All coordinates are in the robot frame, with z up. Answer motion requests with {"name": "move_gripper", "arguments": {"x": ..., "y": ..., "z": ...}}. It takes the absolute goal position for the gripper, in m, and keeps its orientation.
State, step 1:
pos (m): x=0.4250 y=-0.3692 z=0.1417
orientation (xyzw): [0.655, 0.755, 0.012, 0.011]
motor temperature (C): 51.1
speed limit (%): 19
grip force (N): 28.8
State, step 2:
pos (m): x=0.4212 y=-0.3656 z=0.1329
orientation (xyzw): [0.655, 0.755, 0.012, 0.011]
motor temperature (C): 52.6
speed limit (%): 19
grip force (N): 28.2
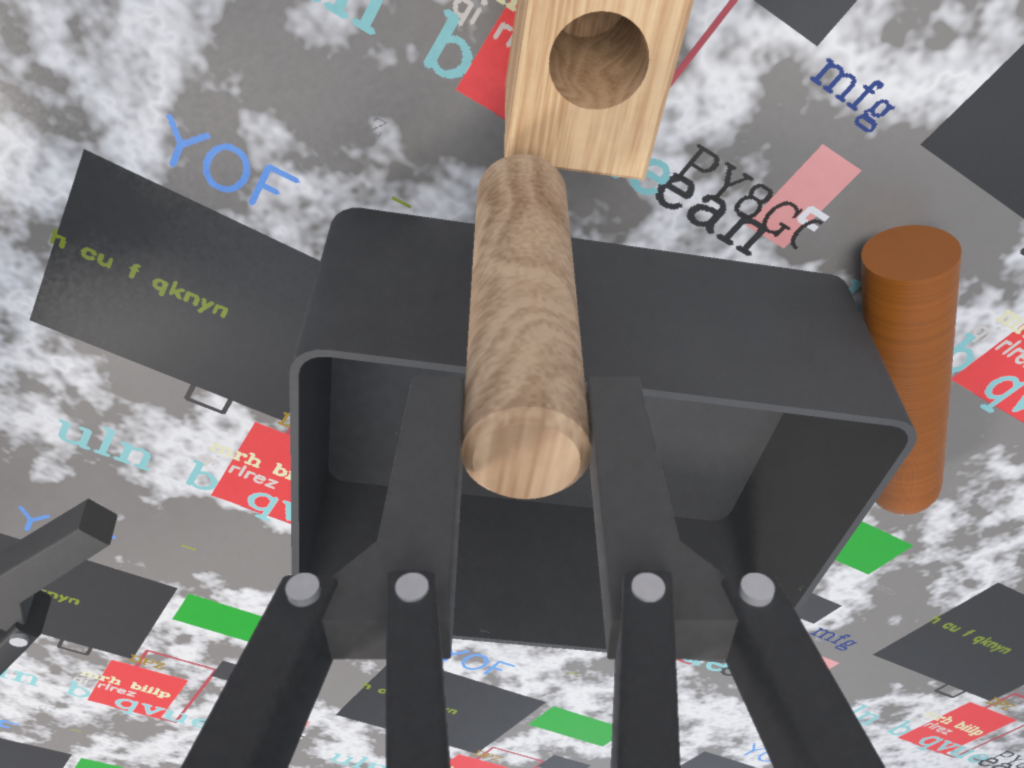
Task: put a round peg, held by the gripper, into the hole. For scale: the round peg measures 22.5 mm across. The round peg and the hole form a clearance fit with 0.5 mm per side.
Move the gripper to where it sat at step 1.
{"name": "move_gripper", "arguments": {"x": 0.4250, "y": -0.3692, "z": 0.1417}}
